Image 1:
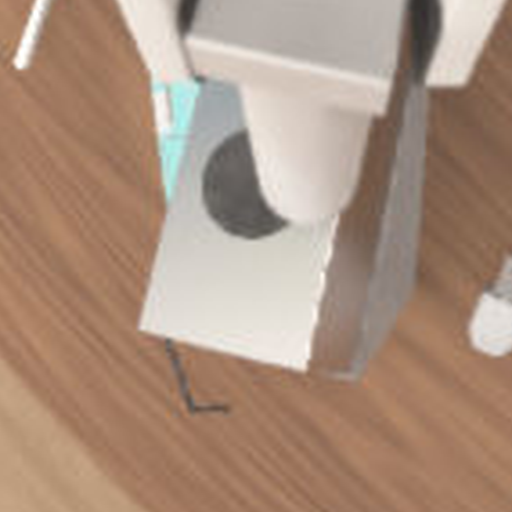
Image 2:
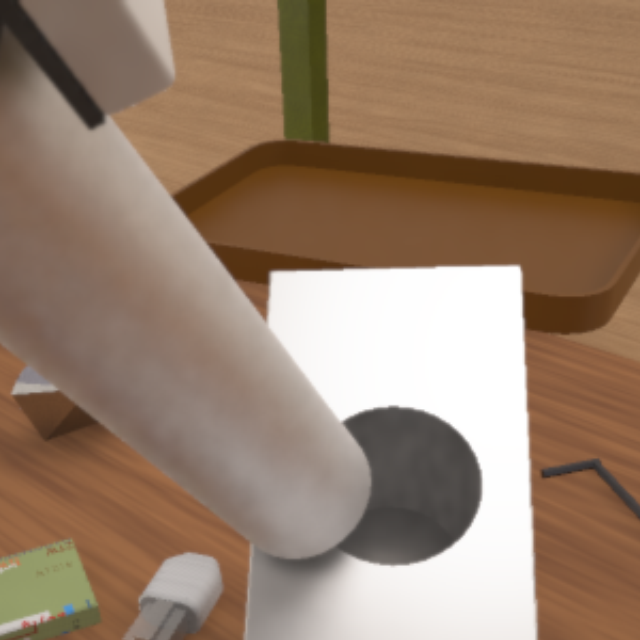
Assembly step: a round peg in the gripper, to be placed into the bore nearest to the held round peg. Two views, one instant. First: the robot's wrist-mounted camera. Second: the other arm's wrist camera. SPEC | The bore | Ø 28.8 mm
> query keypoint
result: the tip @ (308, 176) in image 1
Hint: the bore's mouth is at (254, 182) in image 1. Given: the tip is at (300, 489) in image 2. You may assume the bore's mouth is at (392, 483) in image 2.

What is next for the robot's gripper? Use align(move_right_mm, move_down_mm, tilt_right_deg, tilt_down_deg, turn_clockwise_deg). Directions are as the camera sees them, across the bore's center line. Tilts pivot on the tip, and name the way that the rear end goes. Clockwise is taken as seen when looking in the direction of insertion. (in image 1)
align(-15.0, 0.0, -16, 0, 0)
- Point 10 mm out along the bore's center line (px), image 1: (240, 172)
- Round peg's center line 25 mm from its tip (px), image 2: (239, 426)
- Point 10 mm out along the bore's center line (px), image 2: (393, 455)
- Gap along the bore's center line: 3.7 mm
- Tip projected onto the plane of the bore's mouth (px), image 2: (302, 498)
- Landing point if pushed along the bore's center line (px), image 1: (312, 180)
